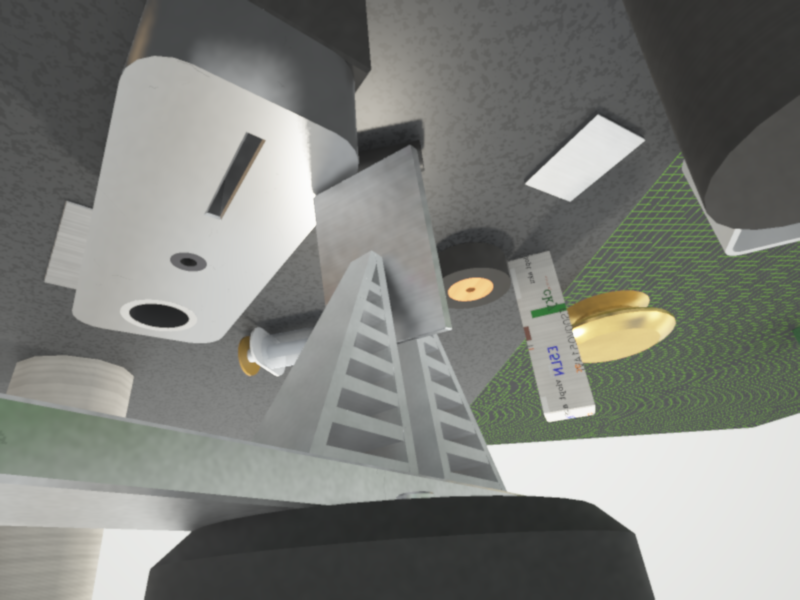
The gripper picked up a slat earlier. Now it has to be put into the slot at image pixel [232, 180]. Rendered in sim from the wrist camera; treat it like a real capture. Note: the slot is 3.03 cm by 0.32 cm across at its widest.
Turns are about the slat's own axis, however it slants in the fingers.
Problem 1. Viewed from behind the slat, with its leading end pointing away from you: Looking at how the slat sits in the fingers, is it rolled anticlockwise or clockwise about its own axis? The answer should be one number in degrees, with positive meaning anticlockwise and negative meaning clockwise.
-4
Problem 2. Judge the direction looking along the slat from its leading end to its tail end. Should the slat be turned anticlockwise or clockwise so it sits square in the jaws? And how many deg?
Clockwise, 4°
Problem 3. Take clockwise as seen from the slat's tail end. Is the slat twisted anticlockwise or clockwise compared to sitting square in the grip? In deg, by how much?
Clockwise, 4°
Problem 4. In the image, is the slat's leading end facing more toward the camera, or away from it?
Away
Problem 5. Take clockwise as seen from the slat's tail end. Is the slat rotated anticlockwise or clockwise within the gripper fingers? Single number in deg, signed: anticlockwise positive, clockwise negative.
-4
